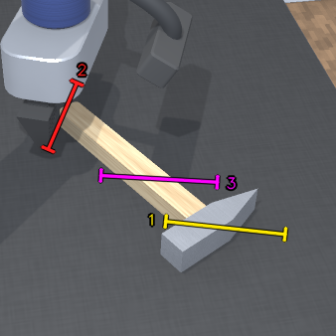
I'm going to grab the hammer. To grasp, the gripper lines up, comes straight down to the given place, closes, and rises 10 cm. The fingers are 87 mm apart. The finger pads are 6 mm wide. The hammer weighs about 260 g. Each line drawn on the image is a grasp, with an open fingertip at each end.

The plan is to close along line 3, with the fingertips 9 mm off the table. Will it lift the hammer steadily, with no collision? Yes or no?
No
